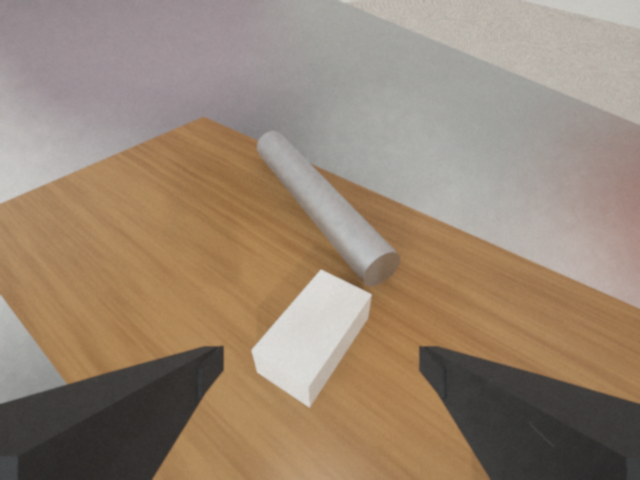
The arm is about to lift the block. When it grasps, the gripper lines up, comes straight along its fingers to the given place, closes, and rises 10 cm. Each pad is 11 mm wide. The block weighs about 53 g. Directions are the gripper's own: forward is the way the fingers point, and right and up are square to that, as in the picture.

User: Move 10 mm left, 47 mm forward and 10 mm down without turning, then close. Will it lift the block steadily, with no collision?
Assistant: Yes.

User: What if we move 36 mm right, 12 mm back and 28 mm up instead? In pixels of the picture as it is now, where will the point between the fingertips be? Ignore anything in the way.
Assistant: [410, 297]

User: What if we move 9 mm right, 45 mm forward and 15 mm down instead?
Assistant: [337, 360]

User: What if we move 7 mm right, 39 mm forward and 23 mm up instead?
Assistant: [335, 294]
